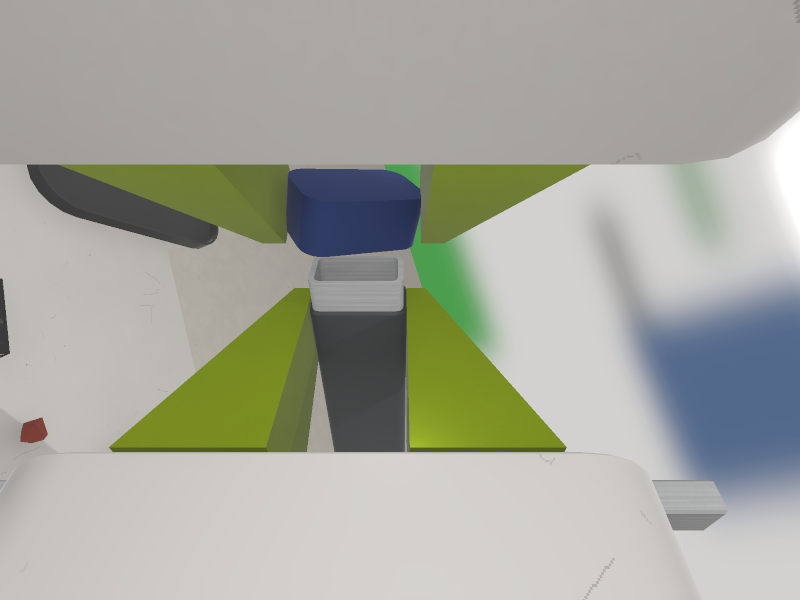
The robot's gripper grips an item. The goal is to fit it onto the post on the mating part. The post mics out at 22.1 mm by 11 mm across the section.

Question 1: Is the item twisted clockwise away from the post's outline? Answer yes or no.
No

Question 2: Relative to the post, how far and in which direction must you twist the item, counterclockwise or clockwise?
Twist it 29° clockwise.

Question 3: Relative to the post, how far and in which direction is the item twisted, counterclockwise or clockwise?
It's twisted 29° counterclockwise.

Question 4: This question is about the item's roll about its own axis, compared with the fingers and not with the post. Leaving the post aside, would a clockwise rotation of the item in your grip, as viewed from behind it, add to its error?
No

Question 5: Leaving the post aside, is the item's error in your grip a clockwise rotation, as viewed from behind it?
No

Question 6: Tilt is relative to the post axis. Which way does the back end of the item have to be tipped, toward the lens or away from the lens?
Toward the lens

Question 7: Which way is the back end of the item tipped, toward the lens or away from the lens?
Away from the lens

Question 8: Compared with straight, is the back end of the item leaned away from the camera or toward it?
Away from the camera

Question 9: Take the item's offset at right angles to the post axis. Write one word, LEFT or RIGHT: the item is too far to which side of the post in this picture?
LEFT

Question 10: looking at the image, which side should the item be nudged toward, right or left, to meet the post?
right

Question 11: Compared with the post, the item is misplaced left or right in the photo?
Left

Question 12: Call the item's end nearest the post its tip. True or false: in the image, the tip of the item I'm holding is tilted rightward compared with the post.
False

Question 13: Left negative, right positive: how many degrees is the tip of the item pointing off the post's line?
-12°

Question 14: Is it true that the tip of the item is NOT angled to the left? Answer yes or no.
no

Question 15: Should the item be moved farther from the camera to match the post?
No

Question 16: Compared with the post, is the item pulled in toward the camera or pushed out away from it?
Pushed out

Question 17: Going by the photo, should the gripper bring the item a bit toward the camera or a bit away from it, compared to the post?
A bit toward the camera, 4 mm.
